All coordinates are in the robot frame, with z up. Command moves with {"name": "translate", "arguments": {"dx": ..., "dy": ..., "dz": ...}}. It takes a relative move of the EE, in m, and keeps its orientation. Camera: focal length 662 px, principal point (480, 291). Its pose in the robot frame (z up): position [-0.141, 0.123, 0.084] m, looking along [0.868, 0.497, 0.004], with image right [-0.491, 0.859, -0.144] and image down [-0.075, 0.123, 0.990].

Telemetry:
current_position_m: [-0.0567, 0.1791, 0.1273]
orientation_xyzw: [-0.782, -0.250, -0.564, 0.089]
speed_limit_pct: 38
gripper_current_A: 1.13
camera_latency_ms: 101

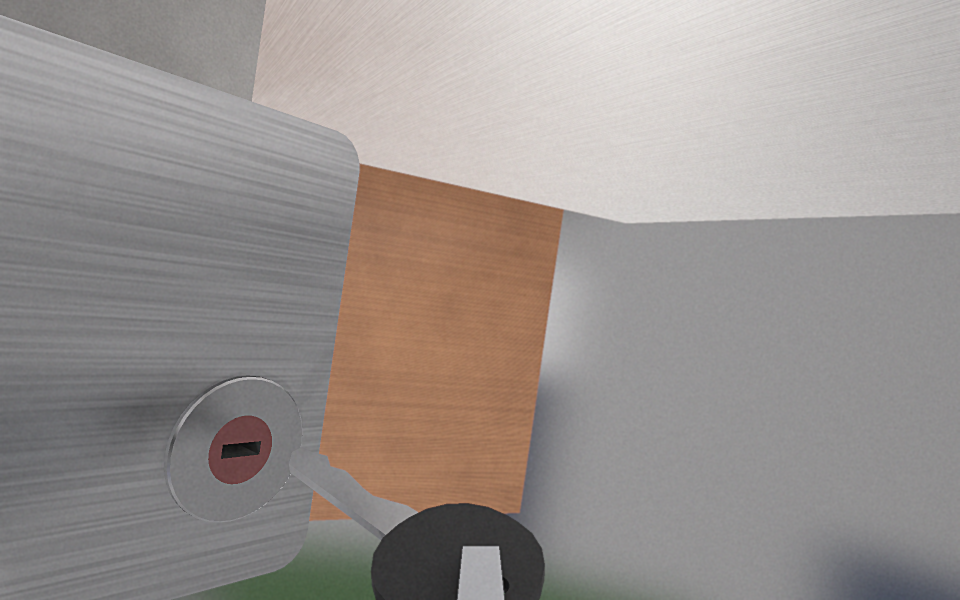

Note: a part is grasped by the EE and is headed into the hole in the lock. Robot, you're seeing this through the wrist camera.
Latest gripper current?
1.13 A
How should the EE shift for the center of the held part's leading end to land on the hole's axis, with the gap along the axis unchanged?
{"name": "translate", "arguments": {"dx": -0.0030, "dy": -0.0079, "dz": 0.0001}}
